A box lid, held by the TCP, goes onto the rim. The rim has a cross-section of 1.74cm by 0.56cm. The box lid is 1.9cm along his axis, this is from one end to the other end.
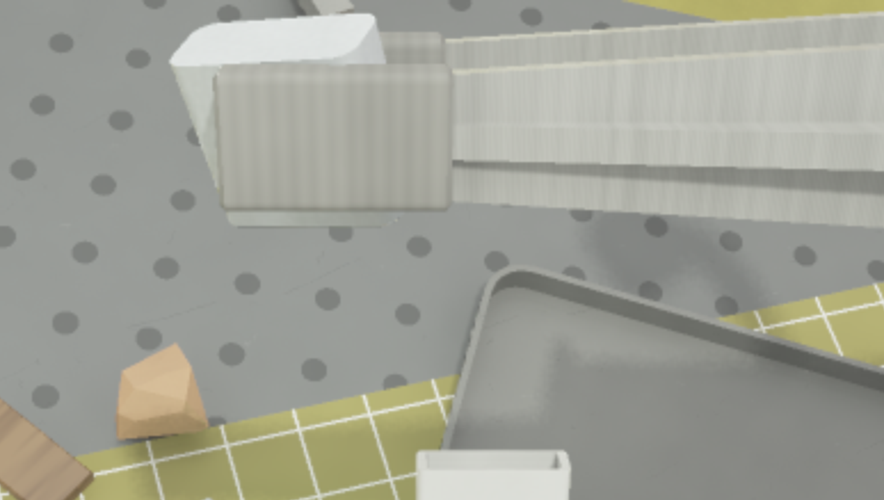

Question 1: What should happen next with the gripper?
Tilt the box lid's back end 13 degrees right and 18 degrees away from the camera, pivoting on its leading end. Turn it 22 degrees counterclockwise, as seen from its back end. Shift the box lid 19.0 mm right and 1.1 mm towards the camera. Then push it straight on.
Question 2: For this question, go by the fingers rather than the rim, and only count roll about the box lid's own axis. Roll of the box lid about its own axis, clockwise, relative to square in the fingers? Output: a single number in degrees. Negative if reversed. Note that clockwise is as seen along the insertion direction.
+24
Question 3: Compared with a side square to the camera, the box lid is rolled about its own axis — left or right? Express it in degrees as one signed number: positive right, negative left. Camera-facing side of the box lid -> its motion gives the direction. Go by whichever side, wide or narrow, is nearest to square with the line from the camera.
-32
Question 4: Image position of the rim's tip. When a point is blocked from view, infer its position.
(493, 460)
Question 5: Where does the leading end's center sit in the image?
(322, 205)
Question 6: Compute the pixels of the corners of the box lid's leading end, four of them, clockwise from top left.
(255, 183), (424, 180), (396, 228), (222, 228)
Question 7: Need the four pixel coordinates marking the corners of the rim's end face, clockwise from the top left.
(417, 450), (566, 450), (571, 470), (417, 470)
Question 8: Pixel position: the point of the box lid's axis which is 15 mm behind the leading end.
(281, 74)
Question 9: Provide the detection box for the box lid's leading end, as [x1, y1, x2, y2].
[222, 180, 424, 228]
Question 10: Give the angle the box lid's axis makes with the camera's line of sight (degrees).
61 degrees
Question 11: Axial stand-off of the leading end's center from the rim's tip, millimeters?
29.1 mm
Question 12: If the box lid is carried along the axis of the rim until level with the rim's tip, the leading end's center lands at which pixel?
(328, 455)
